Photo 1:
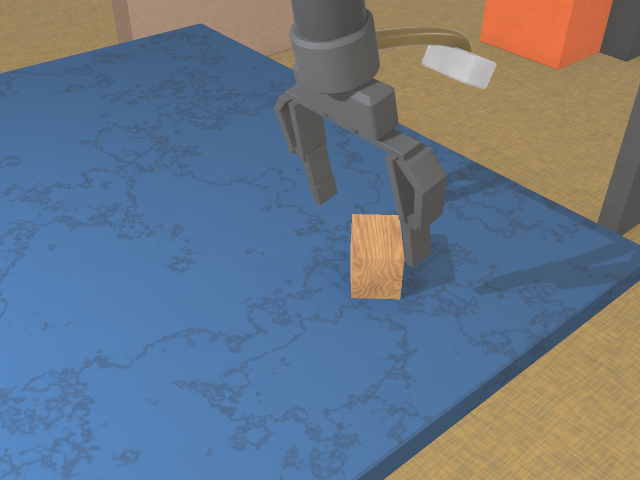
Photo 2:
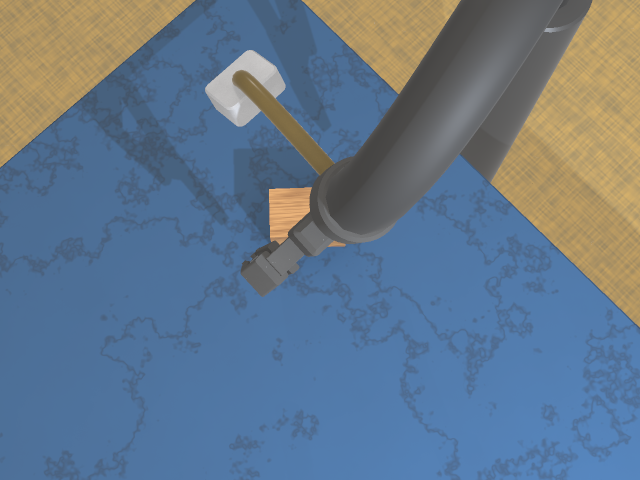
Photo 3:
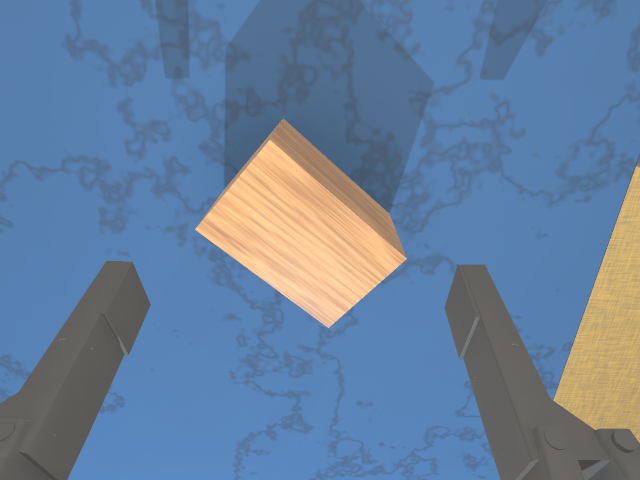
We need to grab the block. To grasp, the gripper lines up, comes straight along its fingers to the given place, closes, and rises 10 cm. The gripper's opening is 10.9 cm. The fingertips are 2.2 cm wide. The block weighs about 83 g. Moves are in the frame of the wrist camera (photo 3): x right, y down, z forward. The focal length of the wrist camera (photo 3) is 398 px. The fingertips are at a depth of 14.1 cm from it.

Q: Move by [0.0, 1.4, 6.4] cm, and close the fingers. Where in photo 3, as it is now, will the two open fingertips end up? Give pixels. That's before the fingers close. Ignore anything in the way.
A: [197, 297] and [409, 299]

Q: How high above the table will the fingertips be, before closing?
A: 0.9 cm

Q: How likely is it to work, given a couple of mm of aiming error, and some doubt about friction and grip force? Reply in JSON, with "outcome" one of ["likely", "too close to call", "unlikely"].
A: {"outcome": "unlikely"}
